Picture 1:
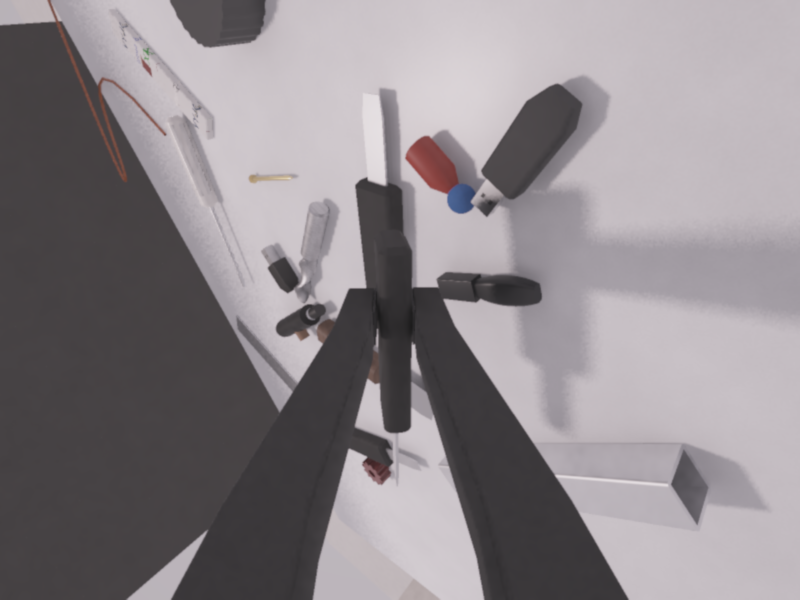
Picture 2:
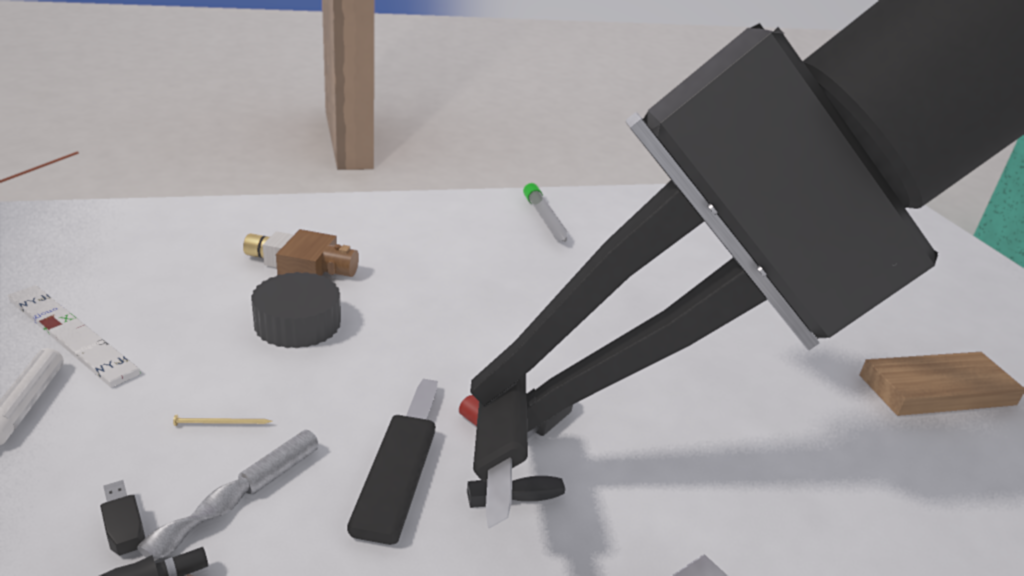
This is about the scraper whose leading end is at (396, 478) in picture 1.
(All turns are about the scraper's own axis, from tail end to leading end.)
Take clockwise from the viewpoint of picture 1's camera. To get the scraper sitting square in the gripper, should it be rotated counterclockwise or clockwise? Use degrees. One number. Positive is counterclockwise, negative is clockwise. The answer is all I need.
-6.2
